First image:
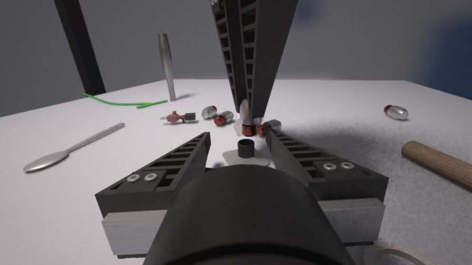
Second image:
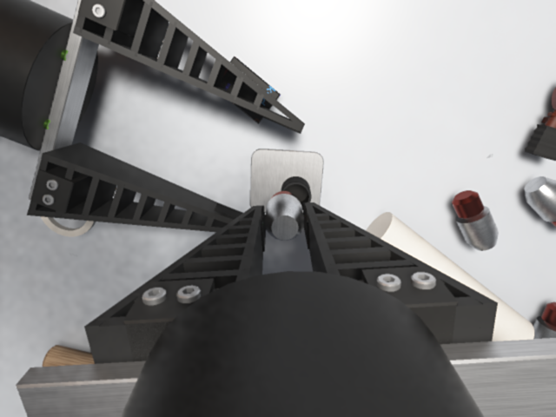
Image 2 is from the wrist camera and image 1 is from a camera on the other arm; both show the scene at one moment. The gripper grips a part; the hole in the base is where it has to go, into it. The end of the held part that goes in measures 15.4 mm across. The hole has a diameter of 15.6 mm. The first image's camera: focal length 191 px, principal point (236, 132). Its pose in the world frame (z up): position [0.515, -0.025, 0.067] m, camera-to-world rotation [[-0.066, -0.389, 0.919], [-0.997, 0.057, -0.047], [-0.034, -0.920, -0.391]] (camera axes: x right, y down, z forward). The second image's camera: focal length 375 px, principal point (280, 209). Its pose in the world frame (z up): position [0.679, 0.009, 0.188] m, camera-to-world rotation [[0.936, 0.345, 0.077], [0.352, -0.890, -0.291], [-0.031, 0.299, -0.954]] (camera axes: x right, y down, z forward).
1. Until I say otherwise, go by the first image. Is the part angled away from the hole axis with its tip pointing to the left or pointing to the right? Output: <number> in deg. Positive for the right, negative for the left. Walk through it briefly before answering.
Tip at (249, 135)
10 mm back along its center line: (249, 126)
If it were straight, that would be at (249, 126)
The difference has a component of 0.1 px to the right
At about 0.99 px/mm, that's 0.1 / 0.99 = 0.1 mm
Its back end leans asin(0.1 / 10) = 1° that way, so its tip points to the left
Answer: -1
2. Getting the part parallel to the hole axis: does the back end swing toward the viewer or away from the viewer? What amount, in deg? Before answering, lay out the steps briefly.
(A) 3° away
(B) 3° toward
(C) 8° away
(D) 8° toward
If it were straight, the part would be seen about 66° from end-on
It's seen about 69° from end-on
Its back end leans 69 - 66 = 3° away from the viewer, so its tip points toward the viewer
Answer: B
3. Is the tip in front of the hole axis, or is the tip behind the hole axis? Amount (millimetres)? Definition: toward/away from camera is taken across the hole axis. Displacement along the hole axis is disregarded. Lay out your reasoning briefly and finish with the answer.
The first image: tip at (249, 135), hole at (246, 142)
The second image: tip at (283, 202), hole at (295, 197)
Let g be the gap along the axis, d the offset away from the first image's camera, and s the offset to the right in the first image
s ≈ 3.6 mm
In the first image it looks 7.3 mm out along the axis: 0.9 g + 0.44 d = 7.3
In the second image it looks -7.1 mm across the axis (right is positive): 0.87 d - 0.49 s = -7.1
Solving: g = 11.1 mm, d = -6.1 mm
Answer: in front, 6.1 mm
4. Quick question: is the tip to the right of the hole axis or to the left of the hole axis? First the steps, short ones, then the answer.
Tip at (249, 135), hole at (246, 142)
Gap along the axis ≈ 11.1 mm
Pushed straight in, it lands at (249, 144)
Its miss has a component of 3.4 px to the right
Scale that way ≈ 0.93 px/mm
Offset = 3.4 / 0.93 = 3.7 mm
Answer: right
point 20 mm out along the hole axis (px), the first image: (245, 125)
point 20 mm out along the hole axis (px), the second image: (296, 207)
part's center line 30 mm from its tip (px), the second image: (284, 222)
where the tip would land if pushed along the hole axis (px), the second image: (283, 197)
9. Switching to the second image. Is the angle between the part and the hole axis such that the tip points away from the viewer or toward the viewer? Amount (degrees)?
toward, 2°
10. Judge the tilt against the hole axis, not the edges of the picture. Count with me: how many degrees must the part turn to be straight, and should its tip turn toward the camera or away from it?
2 degrees, away from the camera.
